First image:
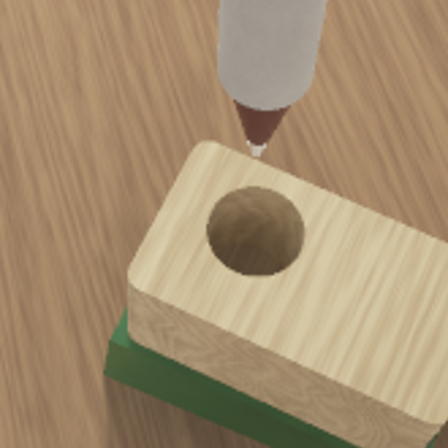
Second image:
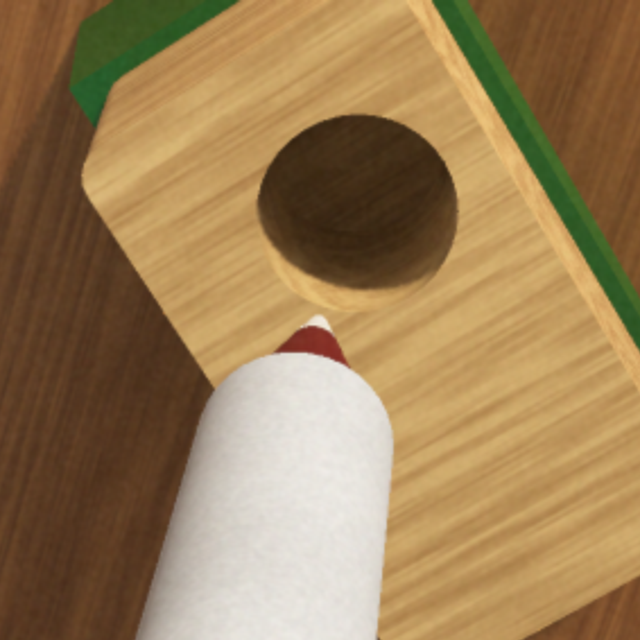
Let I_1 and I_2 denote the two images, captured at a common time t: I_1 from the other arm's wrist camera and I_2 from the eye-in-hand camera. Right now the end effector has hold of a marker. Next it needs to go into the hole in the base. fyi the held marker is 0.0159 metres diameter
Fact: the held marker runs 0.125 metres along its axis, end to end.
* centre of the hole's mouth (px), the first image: [255, 230]
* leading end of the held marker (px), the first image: [256, 153]
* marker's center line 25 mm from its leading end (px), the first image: [263, 90]
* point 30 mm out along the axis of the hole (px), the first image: [269, 169]
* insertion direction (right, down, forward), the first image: [-0.07, 0.49, 0.87]
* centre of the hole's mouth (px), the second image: [356, 214]
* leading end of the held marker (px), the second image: [318, 323]
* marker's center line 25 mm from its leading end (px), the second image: [301, 413]
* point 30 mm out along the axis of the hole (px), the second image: [360, 296]
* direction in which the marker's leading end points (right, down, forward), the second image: [0.11, -0.41, 0.90]
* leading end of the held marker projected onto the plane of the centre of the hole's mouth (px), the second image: [319, 210]
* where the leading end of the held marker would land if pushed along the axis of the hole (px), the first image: [239, 238]
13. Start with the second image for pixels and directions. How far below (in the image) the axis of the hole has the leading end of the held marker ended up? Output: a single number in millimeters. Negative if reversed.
-0.4
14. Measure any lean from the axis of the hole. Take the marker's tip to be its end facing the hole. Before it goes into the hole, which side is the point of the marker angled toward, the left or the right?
It's angled toward the right.
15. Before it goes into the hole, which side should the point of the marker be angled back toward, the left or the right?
It should be angled back toward the left.
